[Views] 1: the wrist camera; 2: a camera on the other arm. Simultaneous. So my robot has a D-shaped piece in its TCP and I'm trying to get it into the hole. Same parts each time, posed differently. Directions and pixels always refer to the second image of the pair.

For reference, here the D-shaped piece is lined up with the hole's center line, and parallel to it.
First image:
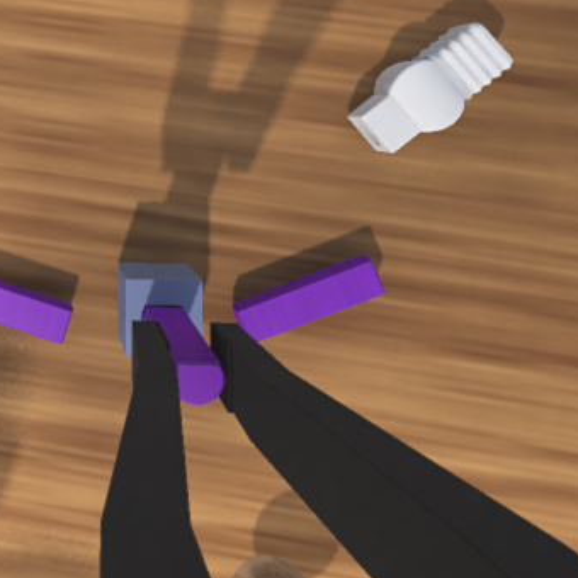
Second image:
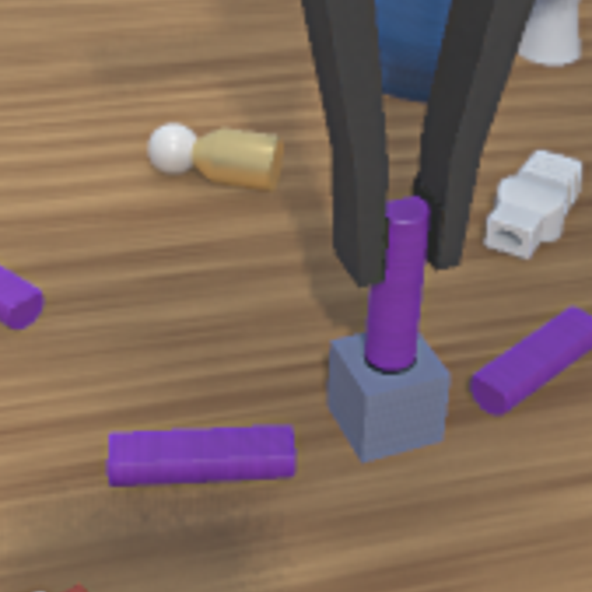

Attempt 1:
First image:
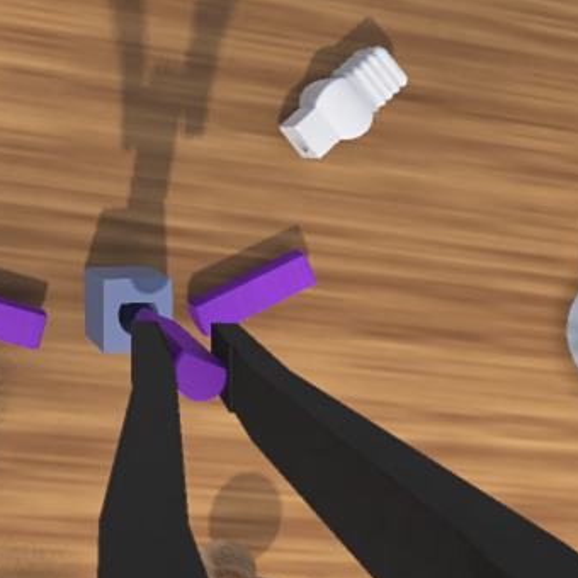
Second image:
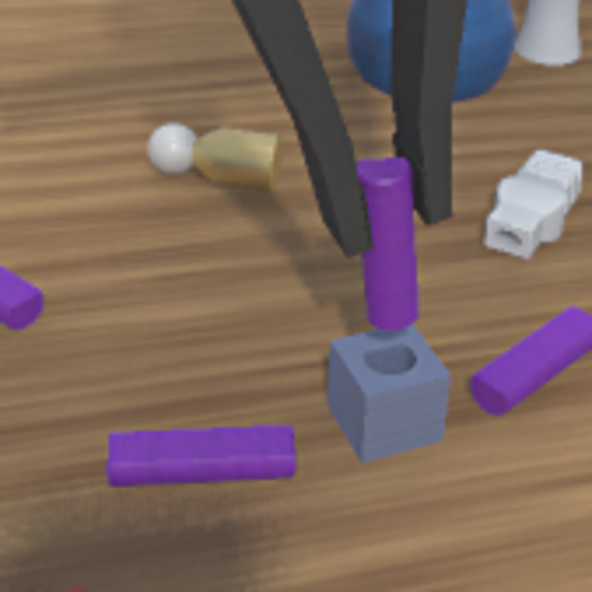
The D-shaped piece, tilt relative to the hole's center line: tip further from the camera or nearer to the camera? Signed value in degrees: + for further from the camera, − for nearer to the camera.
3
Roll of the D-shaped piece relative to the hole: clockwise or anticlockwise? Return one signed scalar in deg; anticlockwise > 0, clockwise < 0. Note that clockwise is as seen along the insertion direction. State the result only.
-22
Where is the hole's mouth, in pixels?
(389, 357)
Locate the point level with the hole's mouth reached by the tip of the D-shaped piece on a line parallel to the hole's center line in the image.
(389, 357)

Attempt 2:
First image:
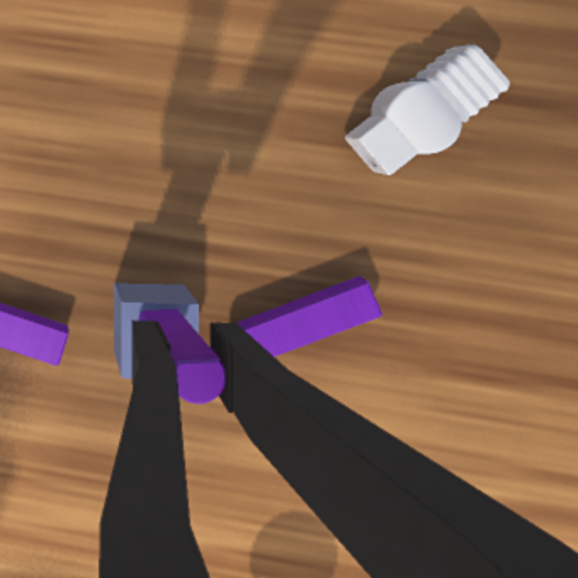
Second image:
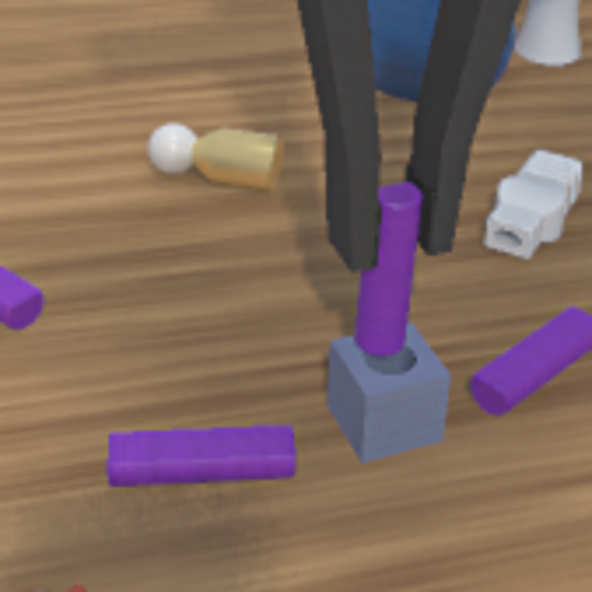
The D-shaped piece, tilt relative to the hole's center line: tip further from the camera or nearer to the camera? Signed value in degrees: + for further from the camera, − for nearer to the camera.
-2
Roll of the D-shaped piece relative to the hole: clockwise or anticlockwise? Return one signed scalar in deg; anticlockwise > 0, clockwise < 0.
4
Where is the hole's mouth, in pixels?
(389, 357)
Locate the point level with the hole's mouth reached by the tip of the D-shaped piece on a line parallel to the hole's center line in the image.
(379, 343)
